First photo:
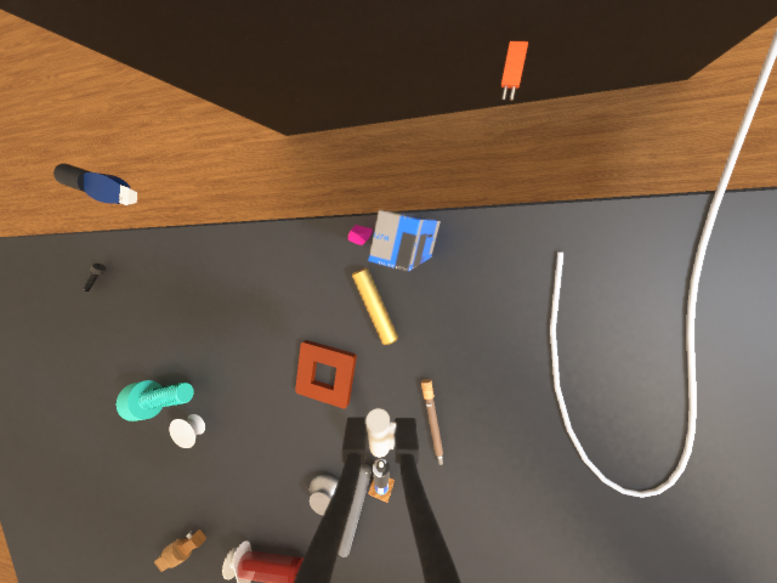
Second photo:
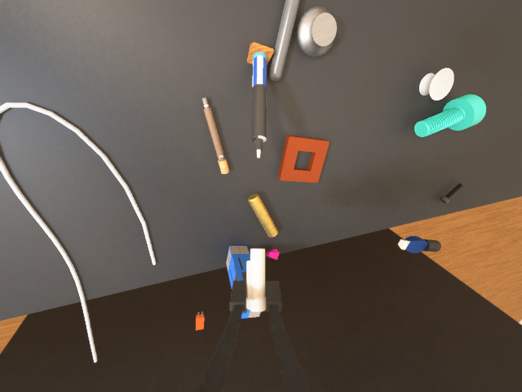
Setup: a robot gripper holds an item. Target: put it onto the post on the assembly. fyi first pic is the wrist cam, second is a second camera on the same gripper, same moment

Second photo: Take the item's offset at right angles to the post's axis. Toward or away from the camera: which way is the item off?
Toward the camera
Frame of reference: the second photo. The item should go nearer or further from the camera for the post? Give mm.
Further, 6.9 mm.
